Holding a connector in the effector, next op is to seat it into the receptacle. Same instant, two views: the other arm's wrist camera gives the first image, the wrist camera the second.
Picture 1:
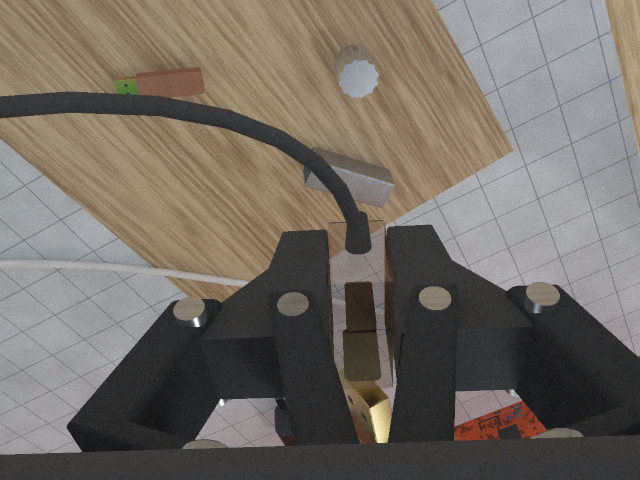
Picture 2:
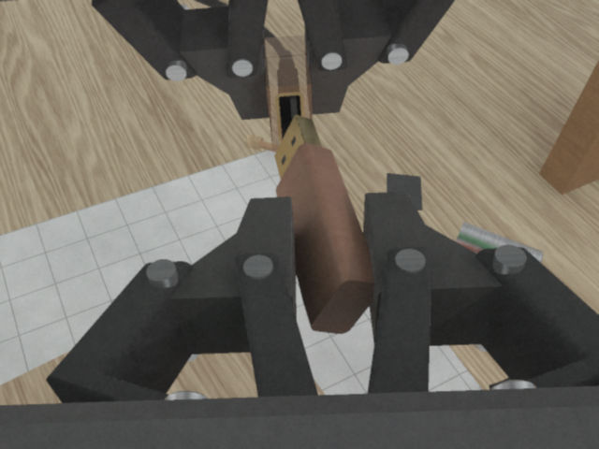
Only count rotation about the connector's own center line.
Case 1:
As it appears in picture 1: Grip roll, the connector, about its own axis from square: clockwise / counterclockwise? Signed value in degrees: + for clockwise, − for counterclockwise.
-28

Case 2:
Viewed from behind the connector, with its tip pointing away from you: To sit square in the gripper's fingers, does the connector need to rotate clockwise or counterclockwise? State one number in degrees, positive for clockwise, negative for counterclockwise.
-28
